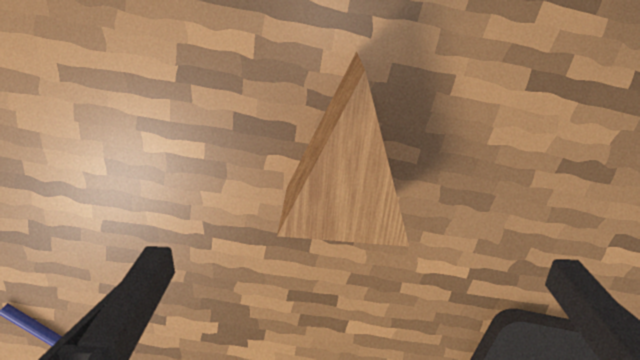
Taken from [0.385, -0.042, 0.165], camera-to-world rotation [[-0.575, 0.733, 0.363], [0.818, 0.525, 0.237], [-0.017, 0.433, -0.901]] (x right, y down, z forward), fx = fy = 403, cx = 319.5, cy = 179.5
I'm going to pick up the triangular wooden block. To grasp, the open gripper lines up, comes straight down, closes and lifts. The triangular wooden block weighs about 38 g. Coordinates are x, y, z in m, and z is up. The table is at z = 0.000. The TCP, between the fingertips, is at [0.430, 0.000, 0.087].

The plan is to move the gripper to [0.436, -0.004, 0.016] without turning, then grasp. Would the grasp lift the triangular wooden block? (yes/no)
yes

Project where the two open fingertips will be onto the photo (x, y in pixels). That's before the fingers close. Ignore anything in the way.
[219, 159] and [442, 165]

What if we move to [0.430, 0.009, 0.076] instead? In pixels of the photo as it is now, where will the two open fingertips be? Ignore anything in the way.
[219, 251] and [550, 261]
